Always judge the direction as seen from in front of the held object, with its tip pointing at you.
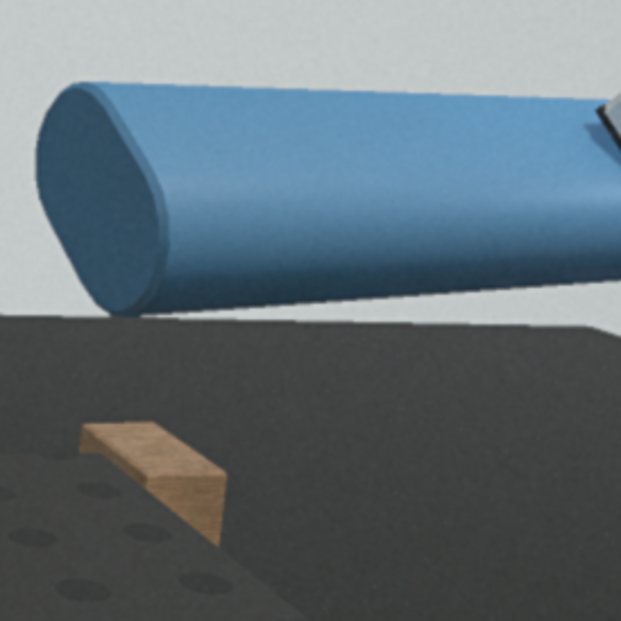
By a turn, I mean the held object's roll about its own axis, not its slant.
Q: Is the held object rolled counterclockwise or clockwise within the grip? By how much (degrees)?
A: Counterclockwise, 13.1°
